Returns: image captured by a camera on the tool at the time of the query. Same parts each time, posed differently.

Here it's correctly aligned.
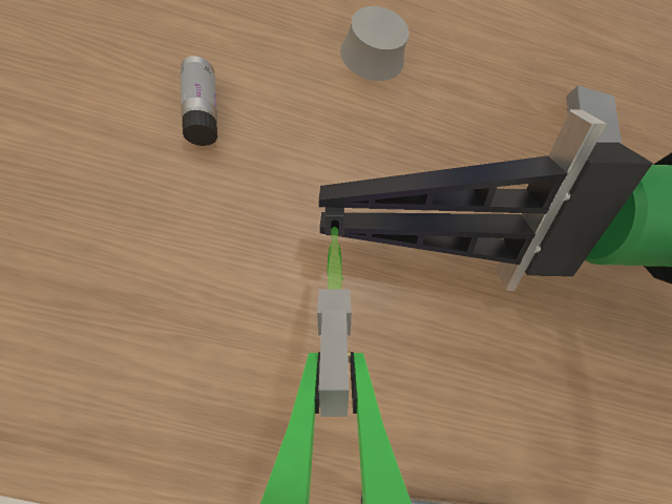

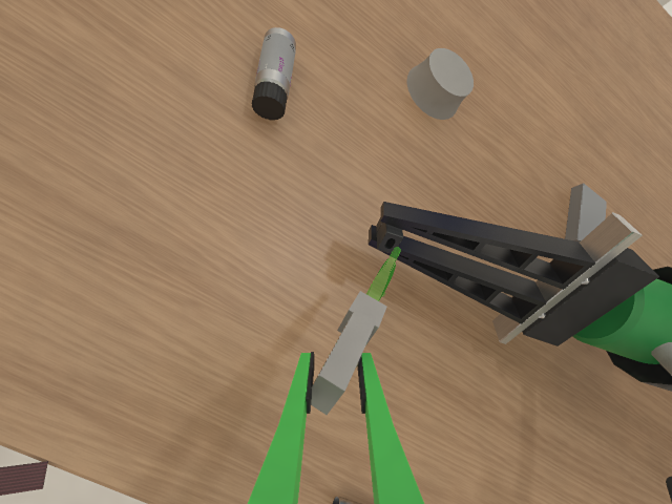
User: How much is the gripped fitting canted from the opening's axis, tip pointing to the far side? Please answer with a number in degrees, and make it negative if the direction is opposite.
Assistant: 9
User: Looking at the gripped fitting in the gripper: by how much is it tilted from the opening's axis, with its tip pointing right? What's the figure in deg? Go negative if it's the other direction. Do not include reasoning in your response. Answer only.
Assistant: 18
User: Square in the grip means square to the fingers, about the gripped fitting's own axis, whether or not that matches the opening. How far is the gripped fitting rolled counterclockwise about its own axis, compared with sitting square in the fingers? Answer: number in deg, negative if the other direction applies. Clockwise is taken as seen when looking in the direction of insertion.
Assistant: -19
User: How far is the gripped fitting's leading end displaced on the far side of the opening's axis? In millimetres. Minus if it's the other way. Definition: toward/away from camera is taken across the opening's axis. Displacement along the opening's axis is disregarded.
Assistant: -3.5
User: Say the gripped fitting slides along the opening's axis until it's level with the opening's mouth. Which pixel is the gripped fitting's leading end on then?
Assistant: (394, 238)
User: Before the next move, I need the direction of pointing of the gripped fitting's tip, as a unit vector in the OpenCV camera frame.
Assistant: [0.40, -0.51, 0.76]

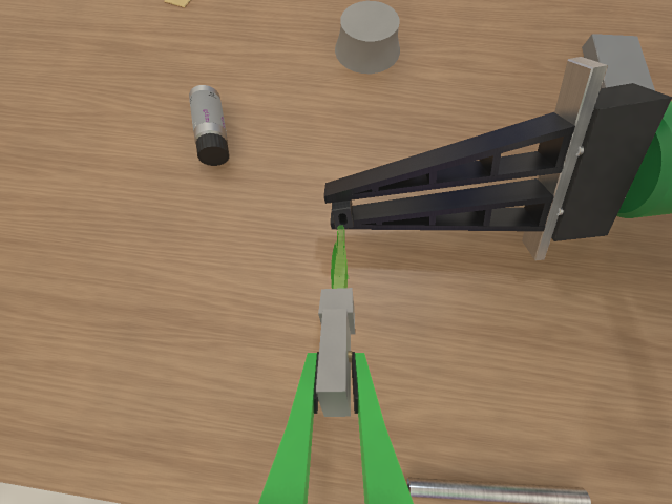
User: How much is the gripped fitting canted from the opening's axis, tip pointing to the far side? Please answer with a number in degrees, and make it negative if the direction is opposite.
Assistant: -2
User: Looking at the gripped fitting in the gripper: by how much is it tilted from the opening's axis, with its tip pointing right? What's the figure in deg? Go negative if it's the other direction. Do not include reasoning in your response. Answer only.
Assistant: 2
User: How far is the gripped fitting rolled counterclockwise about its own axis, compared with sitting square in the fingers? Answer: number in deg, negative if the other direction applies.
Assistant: 6
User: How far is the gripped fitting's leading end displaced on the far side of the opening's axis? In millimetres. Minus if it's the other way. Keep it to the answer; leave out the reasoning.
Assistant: -1.1
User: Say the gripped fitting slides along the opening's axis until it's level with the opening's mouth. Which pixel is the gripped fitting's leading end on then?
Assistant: (341, 217)
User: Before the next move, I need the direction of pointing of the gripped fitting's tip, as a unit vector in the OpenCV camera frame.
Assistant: [0.04, -0.67, 0.74]

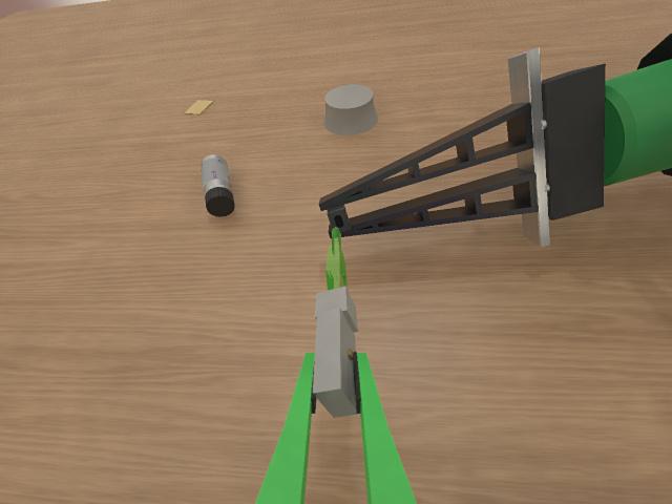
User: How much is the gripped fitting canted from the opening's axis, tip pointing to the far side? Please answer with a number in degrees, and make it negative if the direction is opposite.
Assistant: -19
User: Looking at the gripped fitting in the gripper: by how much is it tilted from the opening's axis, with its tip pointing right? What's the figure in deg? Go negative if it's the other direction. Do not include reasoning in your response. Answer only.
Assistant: 3
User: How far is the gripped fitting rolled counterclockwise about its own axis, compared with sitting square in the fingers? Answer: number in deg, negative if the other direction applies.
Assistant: 19
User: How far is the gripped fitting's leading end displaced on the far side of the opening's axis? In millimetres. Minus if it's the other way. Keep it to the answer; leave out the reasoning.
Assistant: 0.7
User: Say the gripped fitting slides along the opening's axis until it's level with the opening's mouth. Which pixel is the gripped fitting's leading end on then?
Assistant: (335, 222)
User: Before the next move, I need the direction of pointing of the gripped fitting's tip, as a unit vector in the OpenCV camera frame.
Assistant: [0.00, -0.65, 0.76]

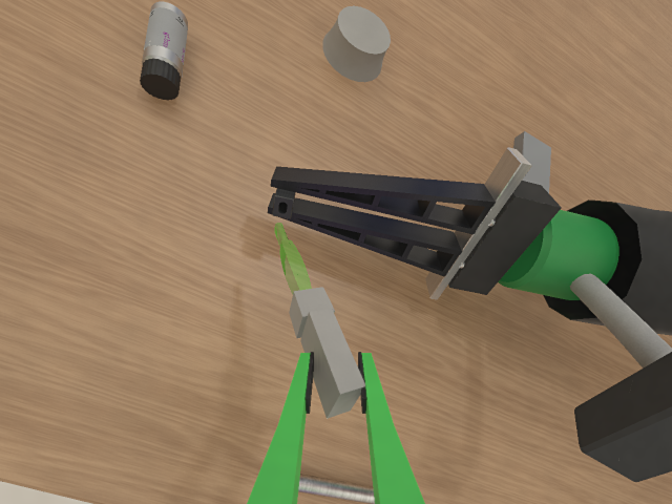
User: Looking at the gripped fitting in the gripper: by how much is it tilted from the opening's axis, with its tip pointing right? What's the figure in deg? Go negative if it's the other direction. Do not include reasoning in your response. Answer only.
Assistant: -22
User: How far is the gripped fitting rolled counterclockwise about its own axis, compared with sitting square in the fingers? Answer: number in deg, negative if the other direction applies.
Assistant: -14
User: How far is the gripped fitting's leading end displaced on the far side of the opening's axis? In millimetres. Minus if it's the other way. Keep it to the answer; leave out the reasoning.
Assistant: -1.3
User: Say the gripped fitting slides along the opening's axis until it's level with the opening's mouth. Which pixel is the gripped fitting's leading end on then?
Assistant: (283, 205)
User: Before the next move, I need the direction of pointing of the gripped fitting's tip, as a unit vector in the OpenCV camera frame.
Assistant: [-0.36, -0.68, 0.64]

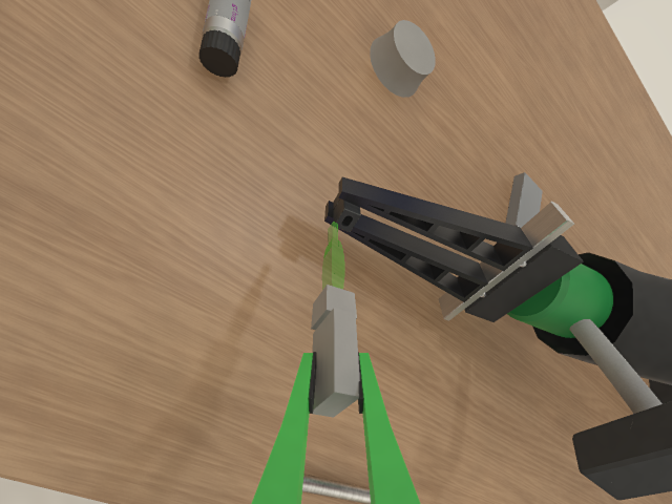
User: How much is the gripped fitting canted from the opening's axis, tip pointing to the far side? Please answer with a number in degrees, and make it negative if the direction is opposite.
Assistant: 0
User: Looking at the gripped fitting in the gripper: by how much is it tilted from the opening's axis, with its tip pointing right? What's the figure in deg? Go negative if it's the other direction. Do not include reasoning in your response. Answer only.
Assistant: 0
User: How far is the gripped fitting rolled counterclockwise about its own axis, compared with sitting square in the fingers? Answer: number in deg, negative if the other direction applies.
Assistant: -26
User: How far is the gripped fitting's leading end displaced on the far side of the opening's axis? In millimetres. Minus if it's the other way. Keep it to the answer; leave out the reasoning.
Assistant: -4.3
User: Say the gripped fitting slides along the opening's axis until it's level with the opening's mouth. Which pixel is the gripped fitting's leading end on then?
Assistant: (332, 215)
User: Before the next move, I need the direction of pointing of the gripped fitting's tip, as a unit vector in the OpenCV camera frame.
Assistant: [-0.01, -0.69, 0.72]
